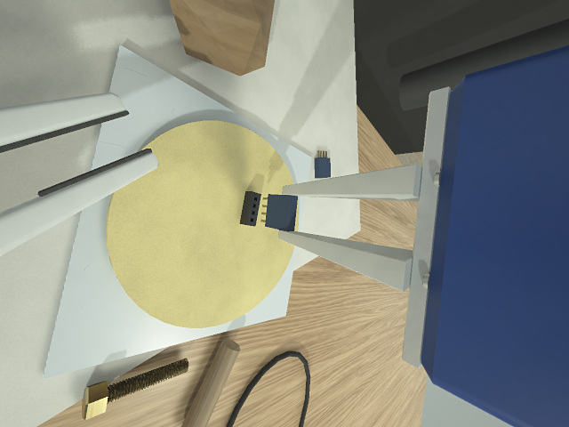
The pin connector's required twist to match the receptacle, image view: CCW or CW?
CW

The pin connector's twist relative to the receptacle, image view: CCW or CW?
CCW

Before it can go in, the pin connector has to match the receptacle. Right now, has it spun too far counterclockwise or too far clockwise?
counterclockwise
